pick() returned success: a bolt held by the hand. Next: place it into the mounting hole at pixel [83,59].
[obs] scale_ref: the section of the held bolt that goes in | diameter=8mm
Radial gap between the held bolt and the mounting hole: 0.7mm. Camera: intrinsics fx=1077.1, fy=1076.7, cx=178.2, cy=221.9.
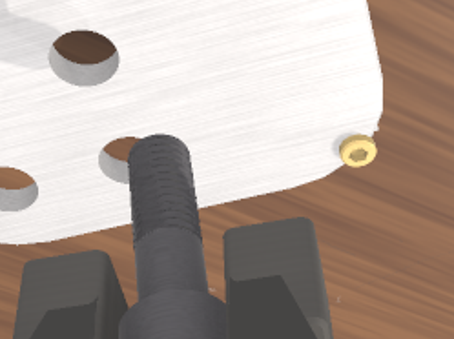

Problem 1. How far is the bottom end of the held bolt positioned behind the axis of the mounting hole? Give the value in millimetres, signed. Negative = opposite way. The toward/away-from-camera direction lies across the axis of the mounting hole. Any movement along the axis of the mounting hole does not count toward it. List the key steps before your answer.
Tip at (158, 157), mounting hole at (83, 59)
Gap along the axis ≈ 16.5 mm
Pushed straight in, it lands at (158, 73)
Its miss has a component of 11.5 px away from the viewer
Scale that way ≈ 5.96 px/mm
Offset = 11.5 / 5.96 = 1.9 mm
Answer: 1.9
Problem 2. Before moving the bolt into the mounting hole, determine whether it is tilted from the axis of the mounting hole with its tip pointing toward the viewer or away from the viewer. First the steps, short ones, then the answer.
If it were straight, the bolt would be seen about 43° from end-on
It's seen about 41° from end-on
Its tail end leans 43 - 41 = 2° toward the viewer, so its tip points away from the viewer
Answer: away
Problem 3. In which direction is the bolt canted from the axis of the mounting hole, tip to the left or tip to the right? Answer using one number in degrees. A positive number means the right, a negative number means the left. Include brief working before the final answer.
Tip at (158, 157)
20 mm back along its center line: (171, 274)
If it were straight, that would be at (159, 279)
The difference has a component of 11.3 px to the right
At about 9.03 px/mm, that's 11.3 / 9.03 = 1.3 mm
Its tail end leans asin(1.3 / 20) = 4° that way, so its tip points to the left
Answer: -4
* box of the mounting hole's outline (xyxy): [48, 30, 119, 86]
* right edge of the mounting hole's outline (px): (119, 60)
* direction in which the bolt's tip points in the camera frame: [-0.08, -0.69, 0.72]
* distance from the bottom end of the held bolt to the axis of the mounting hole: 10.1 mm
